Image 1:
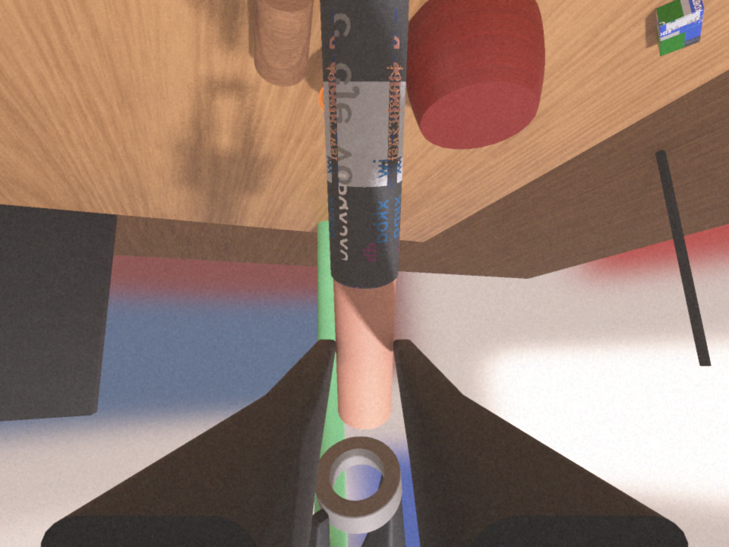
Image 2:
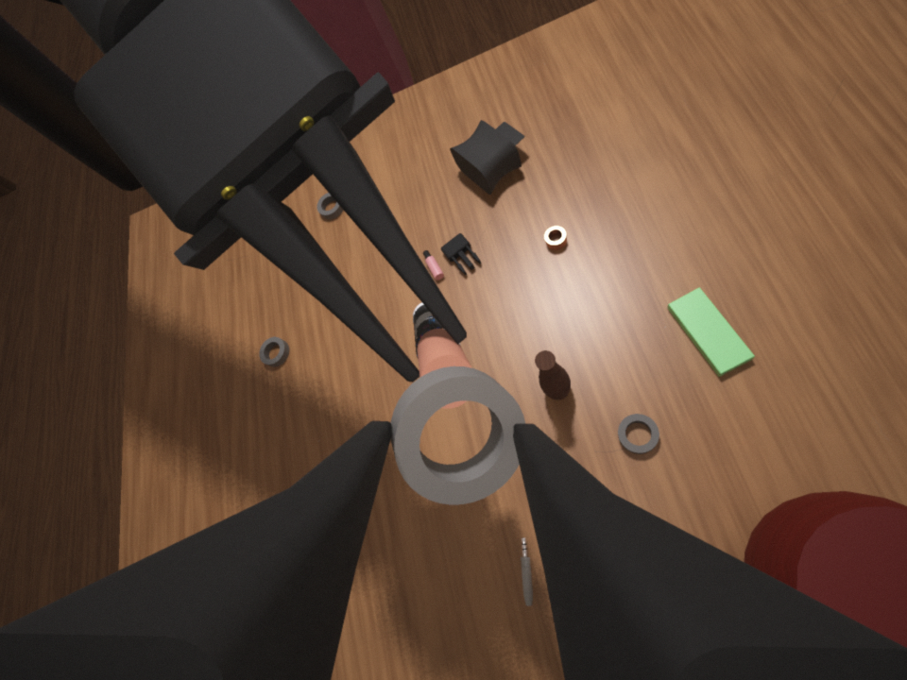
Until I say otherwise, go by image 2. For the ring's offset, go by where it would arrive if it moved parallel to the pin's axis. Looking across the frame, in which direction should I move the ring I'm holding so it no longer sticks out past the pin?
To the right.

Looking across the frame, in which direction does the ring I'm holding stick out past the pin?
To the left.

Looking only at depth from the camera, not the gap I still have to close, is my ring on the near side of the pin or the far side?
It's on the far side.

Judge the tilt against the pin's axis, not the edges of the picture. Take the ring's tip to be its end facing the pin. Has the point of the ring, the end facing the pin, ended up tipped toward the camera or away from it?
Toward the camera

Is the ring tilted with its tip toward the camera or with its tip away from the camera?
It's tilted 2° with its tip toward the camera.

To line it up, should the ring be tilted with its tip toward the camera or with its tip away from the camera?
Tilt it 2° with its tip away from the camera.

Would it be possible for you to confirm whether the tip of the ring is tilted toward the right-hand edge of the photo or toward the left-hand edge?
It is tilted toward the left-hand edge.

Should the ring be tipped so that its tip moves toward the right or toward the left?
Its tip should move toward the right.

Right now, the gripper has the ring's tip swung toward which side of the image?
Left
